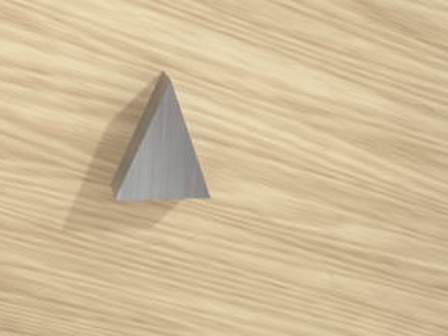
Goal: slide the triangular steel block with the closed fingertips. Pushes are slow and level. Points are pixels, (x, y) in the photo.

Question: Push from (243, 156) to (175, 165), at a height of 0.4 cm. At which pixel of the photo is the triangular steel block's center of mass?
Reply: (161, 154)

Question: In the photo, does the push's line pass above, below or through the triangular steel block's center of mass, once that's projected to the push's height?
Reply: Below it

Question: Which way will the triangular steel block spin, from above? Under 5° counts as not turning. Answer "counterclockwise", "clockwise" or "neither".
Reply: clockwise
